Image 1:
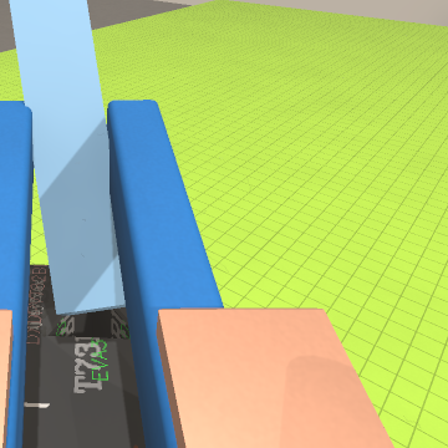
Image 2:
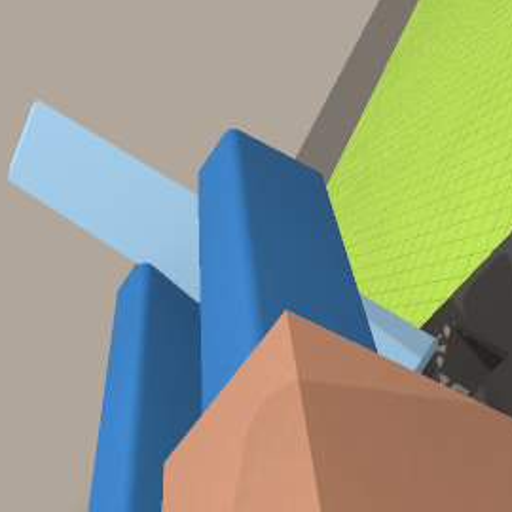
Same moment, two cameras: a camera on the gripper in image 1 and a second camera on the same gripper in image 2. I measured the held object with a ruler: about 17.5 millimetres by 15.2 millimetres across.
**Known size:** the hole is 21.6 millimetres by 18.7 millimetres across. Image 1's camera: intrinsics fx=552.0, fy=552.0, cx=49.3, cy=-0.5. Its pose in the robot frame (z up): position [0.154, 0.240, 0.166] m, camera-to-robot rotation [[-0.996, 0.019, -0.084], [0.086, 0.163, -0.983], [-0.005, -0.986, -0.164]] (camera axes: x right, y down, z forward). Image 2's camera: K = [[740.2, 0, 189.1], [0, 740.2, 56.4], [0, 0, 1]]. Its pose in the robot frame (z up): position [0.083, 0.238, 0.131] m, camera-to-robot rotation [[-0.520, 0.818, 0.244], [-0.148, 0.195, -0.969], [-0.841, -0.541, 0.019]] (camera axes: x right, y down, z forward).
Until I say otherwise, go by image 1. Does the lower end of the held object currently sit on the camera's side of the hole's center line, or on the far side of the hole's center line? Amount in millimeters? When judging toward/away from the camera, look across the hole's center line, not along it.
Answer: camera's side, 5.8 mm

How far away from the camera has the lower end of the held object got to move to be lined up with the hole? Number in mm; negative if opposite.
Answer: 5.8

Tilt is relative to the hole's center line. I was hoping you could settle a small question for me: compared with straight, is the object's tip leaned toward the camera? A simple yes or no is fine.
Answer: Yes

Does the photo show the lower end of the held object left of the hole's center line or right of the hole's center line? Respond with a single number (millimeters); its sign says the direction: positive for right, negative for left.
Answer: 0.4

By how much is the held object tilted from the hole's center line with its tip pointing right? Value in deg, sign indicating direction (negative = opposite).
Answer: 9

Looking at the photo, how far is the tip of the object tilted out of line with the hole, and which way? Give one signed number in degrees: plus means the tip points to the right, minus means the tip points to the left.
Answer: 9°

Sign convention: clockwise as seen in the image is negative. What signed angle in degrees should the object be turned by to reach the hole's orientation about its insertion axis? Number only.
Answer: -3

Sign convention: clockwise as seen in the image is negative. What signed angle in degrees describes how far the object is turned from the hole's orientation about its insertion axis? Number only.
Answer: 3

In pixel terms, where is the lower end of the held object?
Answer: (94, 302)

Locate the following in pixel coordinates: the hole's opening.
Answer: (93, 315)

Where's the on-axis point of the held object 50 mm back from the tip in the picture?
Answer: (61, 87)

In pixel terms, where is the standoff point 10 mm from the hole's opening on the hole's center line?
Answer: (93, 278)

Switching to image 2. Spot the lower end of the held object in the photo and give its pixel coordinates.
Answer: (418, 367)

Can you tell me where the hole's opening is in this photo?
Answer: (456, 370)

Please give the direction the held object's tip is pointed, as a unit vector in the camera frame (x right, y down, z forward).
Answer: [0.85, 0.46, -0.26]

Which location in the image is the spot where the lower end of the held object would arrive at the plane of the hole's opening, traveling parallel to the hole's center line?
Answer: (460, 395)

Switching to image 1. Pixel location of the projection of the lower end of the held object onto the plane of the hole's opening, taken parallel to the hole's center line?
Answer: (94, 334)
